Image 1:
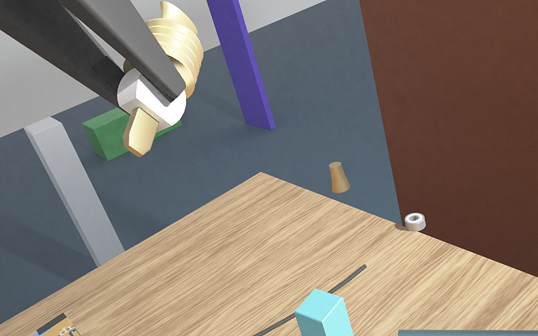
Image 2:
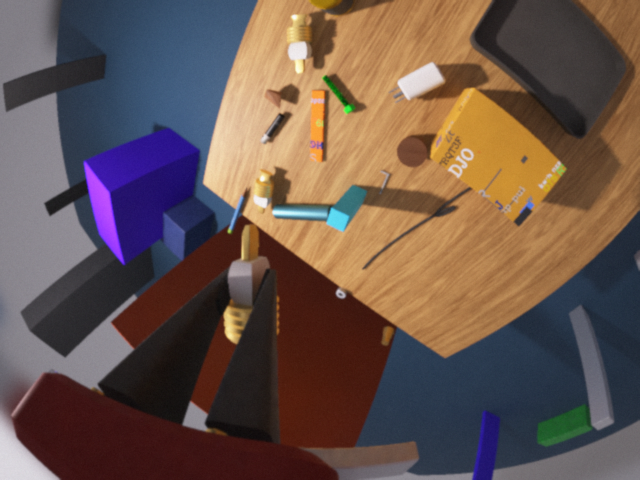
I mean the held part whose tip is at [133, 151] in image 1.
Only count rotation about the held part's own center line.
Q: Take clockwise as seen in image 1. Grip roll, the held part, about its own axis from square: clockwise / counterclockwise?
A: Clockwise
